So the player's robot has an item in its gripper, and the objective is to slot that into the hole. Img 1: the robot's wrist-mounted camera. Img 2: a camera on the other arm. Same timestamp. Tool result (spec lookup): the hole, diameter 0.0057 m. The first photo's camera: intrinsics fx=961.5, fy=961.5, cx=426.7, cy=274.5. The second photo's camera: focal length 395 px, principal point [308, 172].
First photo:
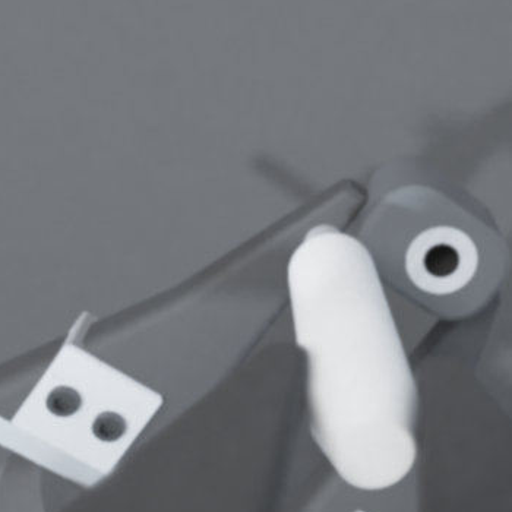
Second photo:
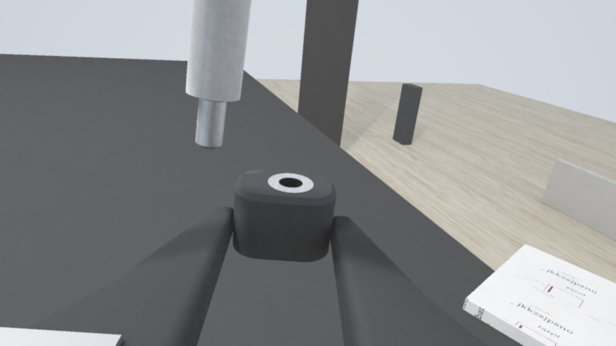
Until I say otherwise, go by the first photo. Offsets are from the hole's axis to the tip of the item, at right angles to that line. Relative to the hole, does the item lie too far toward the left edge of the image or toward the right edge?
It lies too far toward the left edge.
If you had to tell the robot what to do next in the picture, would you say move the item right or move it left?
I'd say move it right.
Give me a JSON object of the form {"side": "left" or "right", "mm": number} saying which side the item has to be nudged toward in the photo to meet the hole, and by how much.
{"side": "right", "mm": 16}
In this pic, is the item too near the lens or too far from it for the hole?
Too near
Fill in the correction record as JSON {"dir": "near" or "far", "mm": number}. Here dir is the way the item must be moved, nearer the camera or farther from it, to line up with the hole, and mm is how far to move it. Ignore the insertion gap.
{"dir": "far", "mm": 9}
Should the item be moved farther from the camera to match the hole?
Yes
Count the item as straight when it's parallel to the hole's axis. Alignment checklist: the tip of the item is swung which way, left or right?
left
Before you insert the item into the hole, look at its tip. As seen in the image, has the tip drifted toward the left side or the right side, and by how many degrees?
The left side, 5 degrees
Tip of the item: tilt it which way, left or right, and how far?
5° to the right
